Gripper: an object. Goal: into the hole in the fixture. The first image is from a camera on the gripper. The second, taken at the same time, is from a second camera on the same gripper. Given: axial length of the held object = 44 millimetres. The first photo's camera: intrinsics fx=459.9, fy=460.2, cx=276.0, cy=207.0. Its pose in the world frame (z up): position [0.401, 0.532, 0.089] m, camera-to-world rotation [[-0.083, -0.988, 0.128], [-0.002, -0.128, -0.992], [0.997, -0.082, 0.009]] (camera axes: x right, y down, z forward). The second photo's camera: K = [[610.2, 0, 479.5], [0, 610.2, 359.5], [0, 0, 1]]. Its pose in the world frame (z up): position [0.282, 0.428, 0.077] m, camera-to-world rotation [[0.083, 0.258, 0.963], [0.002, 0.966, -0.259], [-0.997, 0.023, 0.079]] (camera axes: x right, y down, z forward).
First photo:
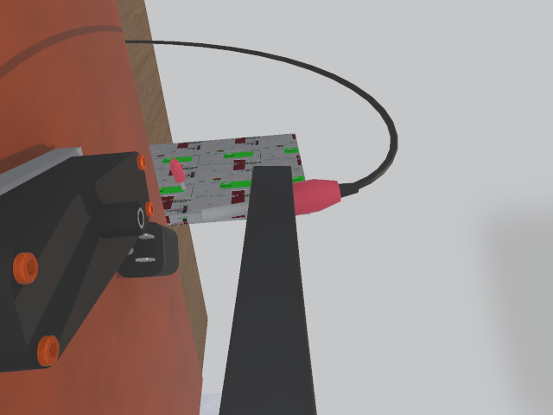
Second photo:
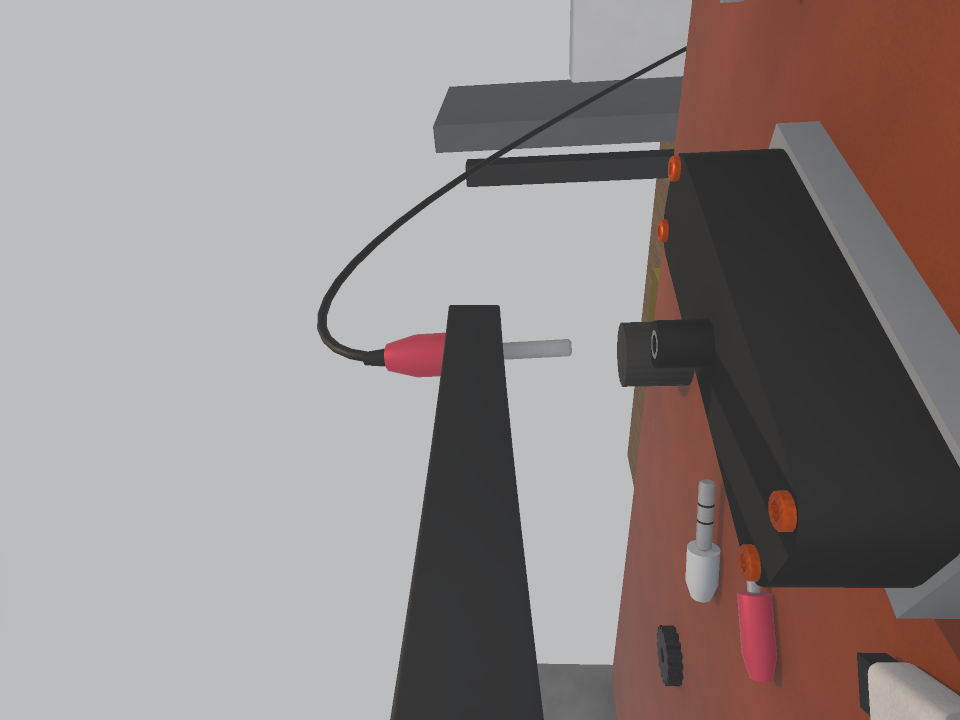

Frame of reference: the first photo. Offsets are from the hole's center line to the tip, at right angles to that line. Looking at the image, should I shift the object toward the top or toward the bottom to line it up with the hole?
Shift it toward the top of the image.
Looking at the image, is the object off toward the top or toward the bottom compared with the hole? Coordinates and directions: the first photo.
It's off toward the bottom of the image.
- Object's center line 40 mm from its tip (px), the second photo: (404, 356)
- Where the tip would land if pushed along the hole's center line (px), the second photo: (655, 345)
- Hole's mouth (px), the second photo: (654, 344)
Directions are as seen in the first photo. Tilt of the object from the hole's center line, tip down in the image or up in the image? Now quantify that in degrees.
Down, 6 degrees
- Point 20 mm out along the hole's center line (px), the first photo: (204, 212)
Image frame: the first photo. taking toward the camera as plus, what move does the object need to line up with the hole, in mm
-0.7 mm
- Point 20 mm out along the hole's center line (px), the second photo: (566, 346)
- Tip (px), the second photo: (571, 347)
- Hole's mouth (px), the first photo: (140, 218)
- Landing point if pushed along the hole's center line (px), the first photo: (140, 221)
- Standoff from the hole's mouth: 18.9 mm
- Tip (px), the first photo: (200, 216)
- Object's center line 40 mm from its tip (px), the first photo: (326, 193)
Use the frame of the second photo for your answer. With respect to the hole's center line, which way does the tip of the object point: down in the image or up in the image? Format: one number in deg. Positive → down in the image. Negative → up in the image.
-2
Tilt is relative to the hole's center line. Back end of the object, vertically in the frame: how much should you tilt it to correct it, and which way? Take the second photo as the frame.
2°, up
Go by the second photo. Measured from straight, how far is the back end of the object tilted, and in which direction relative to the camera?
6°, away from the camera
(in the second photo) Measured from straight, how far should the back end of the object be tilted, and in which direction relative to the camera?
6°, toward the camera
